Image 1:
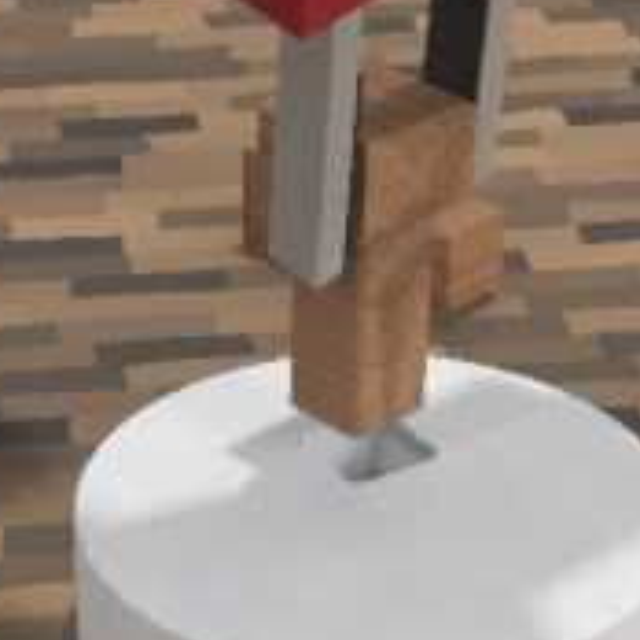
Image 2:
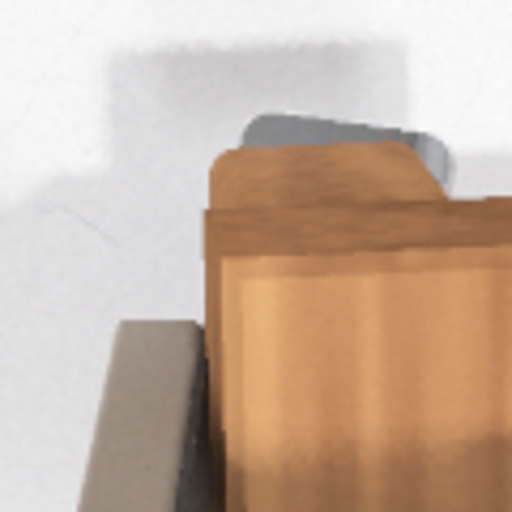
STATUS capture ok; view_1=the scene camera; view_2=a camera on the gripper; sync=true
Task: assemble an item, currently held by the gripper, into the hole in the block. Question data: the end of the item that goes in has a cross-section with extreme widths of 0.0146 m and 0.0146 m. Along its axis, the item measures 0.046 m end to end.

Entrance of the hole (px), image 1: (367, 446)
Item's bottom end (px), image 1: (356, 404)
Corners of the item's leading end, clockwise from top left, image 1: (283, 403), (357, 368), (429, 406), (355, 442)
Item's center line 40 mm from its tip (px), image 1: (366, 140)
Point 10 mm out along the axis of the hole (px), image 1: (370, 384)
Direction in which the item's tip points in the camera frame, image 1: [0.03, 0.78, 0.63]
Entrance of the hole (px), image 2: (334, 227)
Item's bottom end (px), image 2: (315, 247)
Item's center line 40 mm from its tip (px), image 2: (397, 407)
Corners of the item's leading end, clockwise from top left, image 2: (207, 148), (419, 139), (420, 344), (212, 354)
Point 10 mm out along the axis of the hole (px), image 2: (352, 259)
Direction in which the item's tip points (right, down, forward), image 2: [-0.05, -0.28, 0.96]
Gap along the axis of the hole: 7.5 mm
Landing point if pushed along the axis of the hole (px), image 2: (303, 224)
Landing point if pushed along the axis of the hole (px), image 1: (354, 450)
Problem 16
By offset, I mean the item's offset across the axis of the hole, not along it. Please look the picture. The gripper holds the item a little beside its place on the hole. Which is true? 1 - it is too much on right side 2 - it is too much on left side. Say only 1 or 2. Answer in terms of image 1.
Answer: 2
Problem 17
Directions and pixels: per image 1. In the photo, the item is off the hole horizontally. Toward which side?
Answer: The left side
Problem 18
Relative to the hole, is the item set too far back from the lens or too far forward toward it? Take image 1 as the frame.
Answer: Too far forward toward the lens, 1.4 mm.
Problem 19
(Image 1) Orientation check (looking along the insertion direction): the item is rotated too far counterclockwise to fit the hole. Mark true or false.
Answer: True
